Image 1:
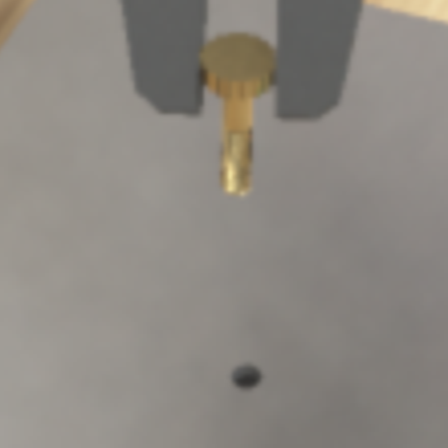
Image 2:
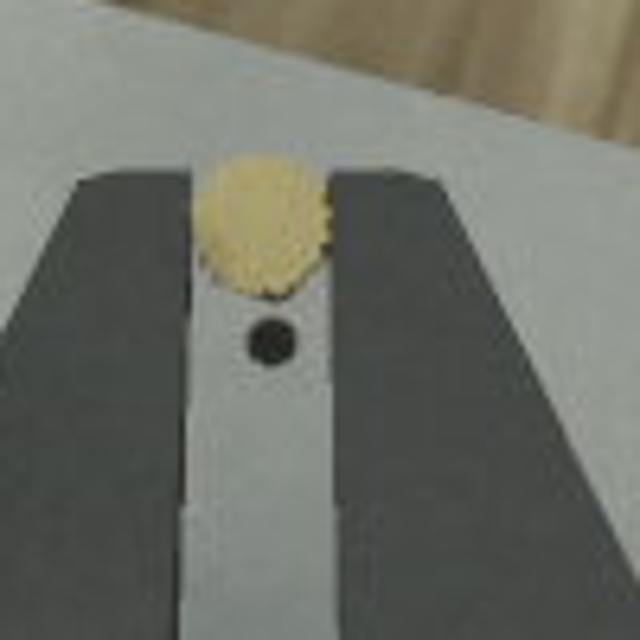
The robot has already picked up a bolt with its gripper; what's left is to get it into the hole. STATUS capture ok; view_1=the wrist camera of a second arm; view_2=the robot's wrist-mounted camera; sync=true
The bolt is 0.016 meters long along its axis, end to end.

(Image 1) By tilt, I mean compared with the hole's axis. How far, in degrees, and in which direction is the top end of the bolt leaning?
4° to the right
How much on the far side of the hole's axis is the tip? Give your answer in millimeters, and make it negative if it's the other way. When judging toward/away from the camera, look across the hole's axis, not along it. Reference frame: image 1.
1.9
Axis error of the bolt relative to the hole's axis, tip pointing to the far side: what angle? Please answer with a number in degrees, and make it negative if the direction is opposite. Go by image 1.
-2
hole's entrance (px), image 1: (246, 376)
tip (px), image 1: (235, 185)
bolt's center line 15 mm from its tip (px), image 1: (238, 63)
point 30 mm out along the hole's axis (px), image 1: (233, 176)
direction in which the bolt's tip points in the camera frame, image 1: [-0.07, 0.65, 0.75]
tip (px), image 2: (275, 277)
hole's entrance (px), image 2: (272, 341)
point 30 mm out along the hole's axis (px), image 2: (274, 230)
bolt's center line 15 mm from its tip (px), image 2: (260, 225)
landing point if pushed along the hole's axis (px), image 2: (273, 371)
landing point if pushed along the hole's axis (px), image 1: (247, 362)
